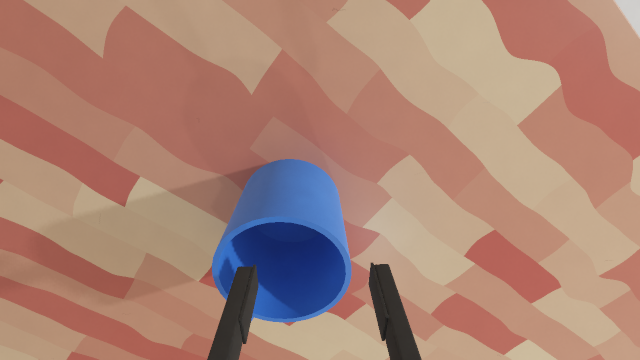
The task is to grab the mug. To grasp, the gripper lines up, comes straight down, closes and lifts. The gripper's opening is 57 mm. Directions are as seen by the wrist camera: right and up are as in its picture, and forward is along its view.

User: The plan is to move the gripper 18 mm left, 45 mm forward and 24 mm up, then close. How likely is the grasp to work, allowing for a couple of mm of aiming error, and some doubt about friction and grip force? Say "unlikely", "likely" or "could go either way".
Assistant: unlikely

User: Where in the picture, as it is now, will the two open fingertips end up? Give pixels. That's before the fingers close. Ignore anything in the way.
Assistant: (245, 215) and (330, 214)

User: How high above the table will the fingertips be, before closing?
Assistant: 52 mm
